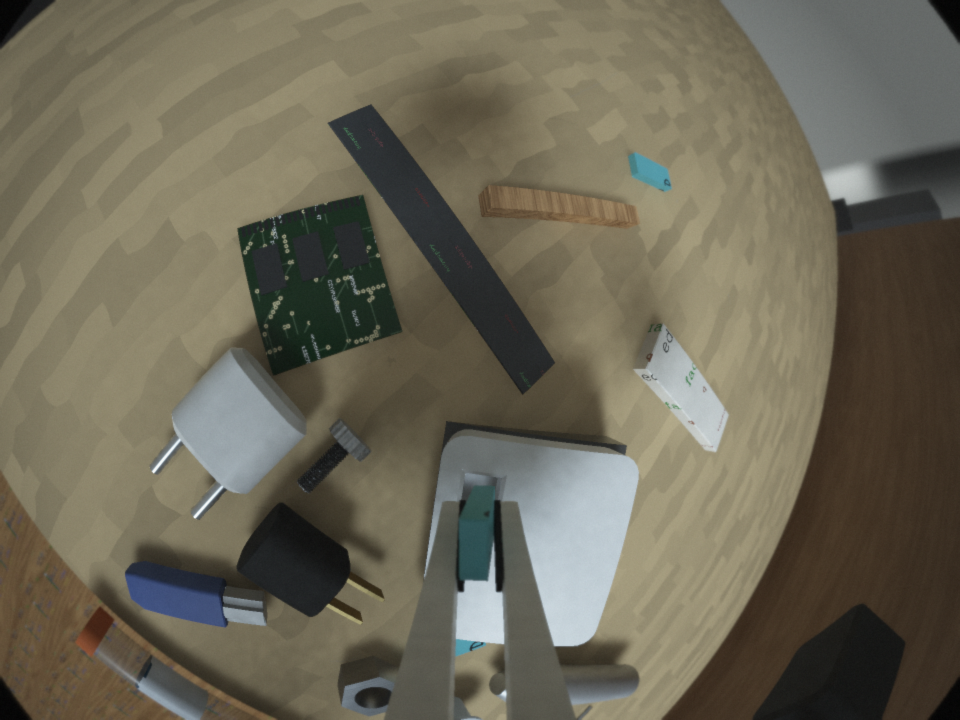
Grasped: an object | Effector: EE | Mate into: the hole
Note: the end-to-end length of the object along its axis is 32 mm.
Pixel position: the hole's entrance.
(478, 506)
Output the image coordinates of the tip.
(484, 508)
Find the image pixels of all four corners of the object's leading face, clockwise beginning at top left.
(474, 485), (495, 485), (494, 531), (474, 531)
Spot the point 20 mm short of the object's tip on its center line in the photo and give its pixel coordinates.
(478, 532)
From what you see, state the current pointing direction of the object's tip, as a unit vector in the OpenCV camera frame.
[0.08, 0.13, 0.99]
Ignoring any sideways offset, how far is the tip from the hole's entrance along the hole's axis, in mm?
8 mm
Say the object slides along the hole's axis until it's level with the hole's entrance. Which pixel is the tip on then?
(484, 501)
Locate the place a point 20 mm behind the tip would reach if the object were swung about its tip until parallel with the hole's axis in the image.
(485, 535)
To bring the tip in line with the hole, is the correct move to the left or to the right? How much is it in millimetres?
2 mm left
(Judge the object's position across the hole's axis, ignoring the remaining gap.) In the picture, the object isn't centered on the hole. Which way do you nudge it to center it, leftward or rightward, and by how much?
Leftward, 2 mm
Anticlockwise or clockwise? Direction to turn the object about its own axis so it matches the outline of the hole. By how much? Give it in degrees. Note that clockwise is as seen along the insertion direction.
9° clockwise
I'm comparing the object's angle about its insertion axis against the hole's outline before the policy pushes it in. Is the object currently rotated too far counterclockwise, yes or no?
Yes.
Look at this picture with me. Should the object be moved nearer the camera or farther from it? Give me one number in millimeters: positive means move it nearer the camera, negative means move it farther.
-2 mm
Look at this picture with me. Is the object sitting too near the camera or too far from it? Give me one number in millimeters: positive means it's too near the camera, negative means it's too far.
+2 mm
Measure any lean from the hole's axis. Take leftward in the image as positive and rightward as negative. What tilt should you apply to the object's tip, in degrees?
5°
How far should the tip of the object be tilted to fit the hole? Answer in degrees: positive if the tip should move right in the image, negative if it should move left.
-5°
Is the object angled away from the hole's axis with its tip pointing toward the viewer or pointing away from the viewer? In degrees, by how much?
3° away
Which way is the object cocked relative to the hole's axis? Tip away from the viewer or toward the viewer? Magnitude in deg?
3° away
